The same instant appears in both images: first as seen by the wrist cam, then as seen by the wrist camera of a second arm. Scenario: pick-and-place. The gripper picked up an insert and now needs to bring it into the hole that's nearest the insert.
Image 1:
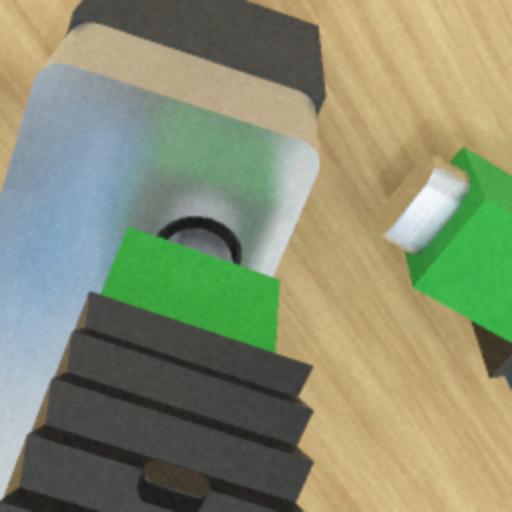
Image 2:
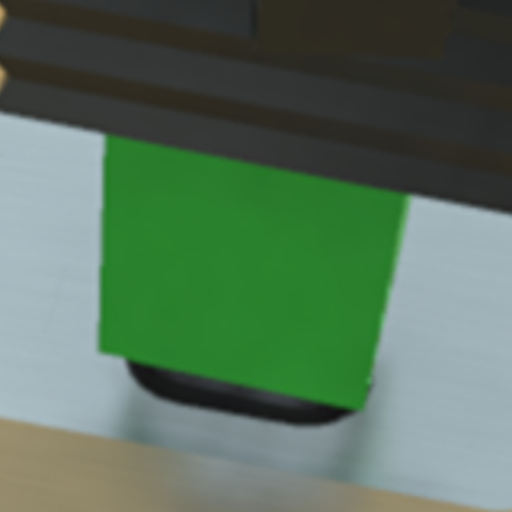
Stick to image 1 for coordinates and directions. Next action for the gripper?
It's lined up and straight, so push it straight in.
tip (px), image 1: (184, 285)
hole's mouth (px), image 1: (185, 283)
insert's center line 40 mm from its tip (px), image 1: (140, 463)
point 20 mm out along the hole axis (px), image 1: (170, 361)
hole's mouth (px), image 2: (247, 362)
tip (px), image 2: (247, 358)
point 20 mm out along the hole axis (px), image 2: (257, 245)
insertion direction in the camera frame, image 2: [0.00, 0.67, 0.74]
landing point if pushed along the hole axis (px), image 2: (247, 361)
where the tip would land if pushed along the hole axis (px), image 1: (184, 283)
